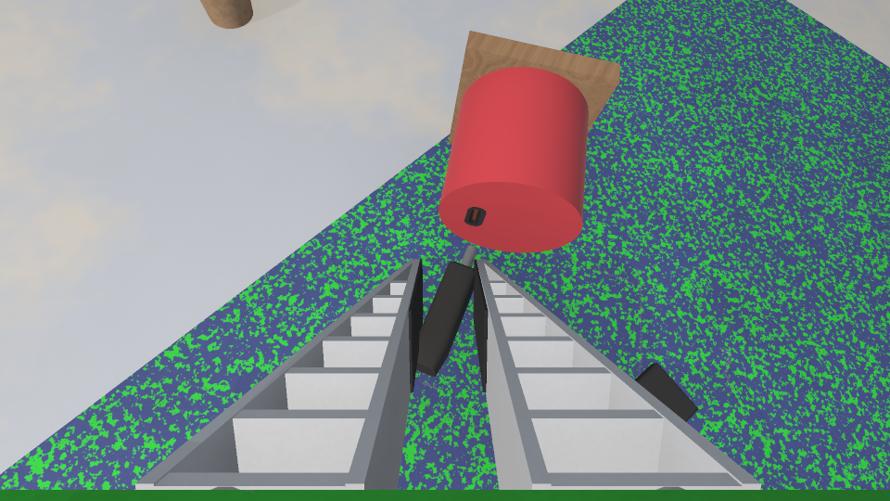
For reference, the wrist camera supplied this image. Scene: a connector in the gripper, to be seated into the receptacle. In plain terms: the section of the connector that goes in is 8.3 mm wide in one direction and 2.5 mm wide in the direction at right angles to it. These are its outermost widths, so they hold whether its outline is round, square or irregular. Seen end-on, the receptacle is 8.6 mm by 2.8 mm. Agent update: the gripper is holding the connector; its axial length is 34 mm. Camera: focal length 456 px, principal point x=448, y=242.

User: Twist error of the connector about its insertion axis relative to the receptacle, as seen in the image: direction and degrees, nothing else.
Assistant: counterclockwise 6°

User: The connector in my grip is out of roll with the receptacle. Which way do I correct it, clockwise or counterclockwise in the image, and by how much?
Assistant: Clockwise, by 6°.

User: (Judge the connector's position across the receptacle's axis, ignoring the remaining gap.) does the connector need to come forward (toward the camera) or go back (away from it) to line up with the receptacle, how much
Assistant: forward, 4.0 mm

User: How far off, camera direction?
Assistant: 4.0 mm too far from the camera.

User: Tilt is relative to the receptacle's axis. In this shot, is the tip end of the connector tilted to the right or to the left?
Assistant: It's tilted to the right.

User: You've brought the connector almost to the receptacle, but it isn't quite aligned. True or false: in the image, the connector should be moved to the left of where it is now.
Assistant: True

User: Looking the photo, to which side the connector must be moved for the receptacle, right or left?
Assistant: Left

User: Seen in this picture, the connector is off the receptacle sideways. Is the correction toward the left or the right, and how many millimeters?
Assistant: Toward the left, 0.7 mm
